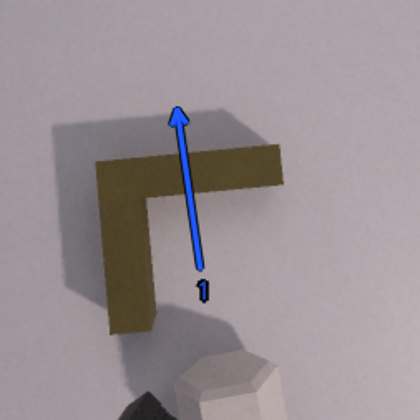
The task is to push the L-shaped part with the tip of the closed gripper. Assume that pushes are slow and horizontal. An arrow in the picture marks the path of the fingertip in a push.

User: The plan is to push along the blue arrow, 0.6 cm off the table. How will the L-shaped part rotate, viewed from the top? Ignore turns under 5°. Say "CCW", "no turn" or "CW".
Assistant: CCW
